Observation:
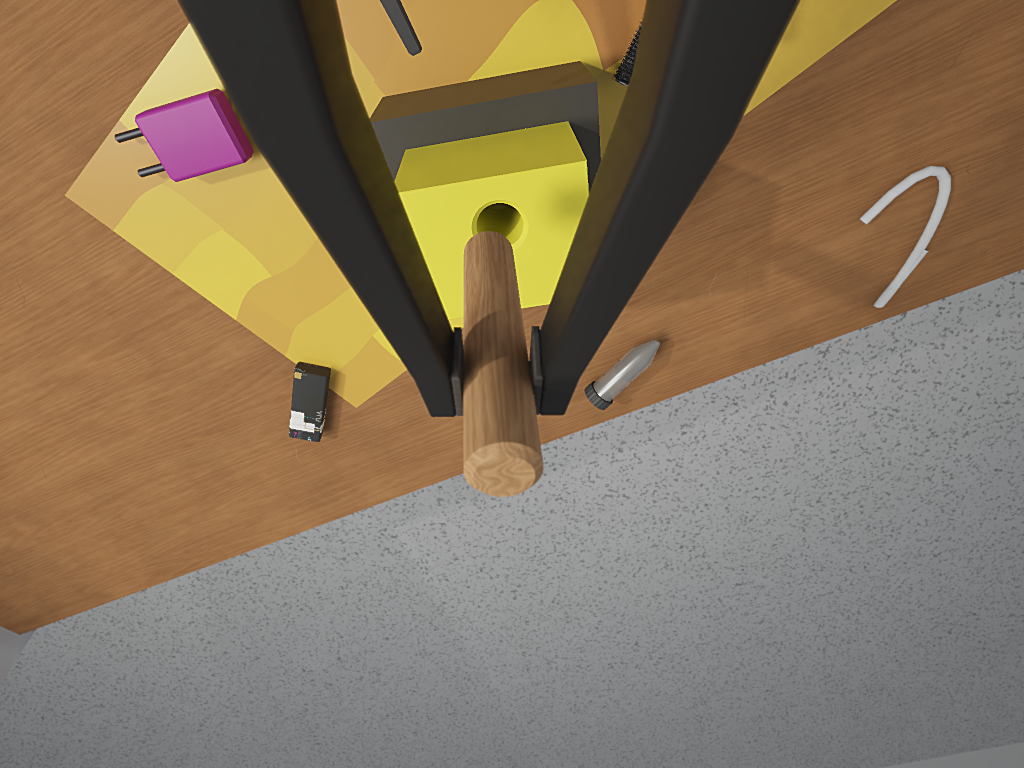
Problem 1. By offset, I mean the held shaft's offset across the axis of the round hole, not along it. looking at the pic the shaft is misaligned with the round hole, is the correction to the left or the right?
to the right

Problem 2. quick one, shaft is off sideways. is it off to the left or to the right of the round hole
to the left

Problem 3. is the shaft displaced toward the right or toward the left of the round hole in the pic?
toward the left

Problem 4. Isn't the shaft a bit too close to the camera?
Yes

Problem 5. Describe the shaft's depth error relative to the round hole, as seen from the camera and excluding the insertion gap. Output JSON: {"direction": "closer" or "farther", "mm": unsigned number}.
{"direction": "closer", "mm": 9}

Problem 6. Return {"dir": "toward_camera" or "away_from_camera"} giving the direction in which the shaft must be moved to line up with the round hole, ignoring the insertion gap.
{"dir": "away_from_camera"}

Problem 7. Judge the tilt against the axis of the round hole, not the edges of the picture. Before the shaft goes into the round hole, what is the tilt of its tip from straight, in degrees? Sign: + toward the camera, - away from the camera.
+1.9°
